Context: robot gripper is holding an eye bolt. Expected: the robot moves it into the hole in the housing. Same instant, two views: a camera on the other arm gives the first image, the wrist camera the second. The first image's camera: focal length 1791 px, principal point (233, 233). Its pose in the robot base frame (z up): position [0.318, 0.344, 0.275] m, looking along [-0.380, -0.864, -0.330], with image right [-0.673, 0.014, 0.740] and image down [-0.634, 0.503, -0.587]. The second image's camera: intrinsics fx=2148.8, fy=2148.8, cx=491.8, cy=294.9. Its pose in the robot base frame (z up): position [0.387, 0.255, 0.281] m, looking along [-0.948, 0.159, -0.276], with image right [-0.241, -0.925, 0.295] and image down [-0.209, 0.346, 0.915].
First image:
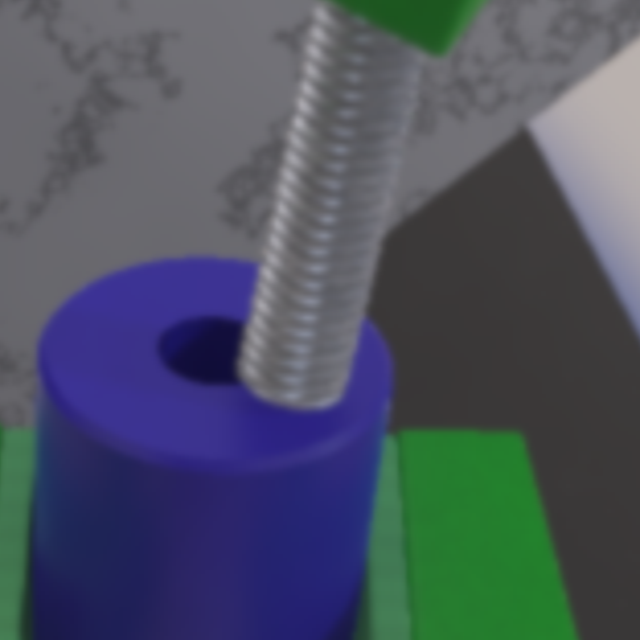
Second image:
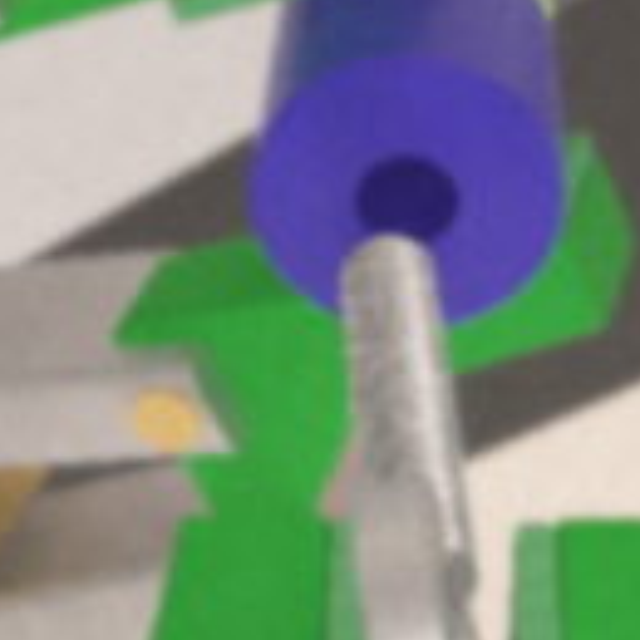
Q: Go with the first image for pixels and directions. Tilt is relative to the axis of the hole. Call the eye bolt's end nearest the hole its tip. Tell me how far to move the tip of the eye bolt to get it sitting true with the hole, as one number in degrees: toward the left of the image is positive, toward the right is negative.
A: -6°
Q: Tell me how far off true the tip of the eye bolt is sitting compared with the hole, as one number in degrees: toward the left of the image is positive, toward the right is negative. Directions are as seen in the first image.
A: 6°
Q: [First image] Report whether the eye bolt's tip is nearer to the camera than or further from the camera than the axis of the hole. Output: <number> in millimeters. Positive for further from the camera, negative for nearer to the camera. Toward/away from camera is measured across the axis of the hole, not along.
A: -2
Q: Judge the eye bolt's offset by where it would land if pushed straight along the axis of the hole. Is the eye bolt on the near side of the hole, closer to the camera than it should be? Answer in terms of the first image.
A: Yes
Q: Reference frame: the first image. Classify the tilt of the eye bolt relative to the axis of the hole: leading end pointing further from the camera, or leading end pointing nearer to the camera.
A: Nearer
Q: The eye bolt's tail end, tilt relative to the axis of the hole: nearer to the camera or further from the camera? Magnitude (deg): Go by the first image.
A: Further, 4 deg
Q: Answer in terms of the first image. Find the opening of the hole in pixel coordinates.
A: (216, 350)
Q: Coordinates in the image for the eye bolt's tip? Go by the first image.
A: (291, 380)
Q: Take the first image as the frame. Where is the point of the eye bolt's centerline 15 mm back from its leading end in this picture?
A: (360, 76)
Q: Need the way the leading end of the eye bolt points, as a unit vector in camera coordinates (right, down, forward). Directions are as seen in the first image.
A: [-0.17, 0.87, 0.47]
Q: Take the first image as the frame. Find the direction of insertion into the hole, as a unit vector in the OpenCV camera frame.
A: [-0.07, 0.84, 0.53]
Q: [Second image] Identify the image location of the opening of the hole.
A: (406, 201)
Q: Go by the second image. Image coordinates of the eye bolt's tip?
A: (387, 273)
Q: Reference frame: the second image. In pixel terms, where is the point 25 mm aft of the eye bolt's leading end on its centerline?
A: (426, 608)
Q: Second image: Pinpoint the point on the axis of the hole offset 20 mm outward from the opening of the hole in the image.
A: (396, 427)
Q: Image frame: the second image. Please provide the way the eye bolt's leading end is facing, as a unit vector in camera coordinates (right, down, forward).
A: [-0.11, -0.59, 0.80]
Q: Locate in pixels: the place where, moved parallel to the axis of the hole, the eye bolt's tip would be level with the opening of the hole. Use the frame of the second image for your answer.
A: (387, 269)
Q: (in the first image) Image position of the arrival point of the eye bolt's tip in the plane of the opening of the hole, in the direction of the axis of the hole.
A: (290, 388)
